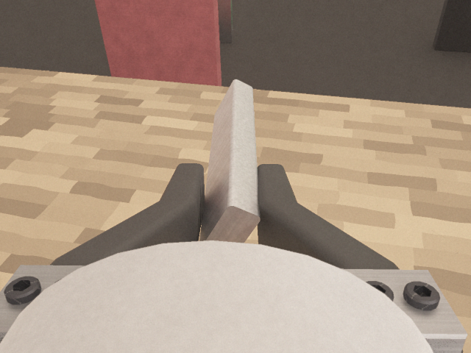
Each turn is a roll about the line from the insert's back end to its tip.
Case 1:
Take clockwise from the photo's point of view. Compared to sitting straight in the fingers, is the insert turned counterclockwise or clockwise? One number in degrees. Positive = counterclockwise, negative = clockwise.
-27
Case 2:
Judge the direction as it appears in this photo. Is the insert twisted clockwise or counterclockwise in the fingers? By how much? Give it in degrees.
27° clockwise
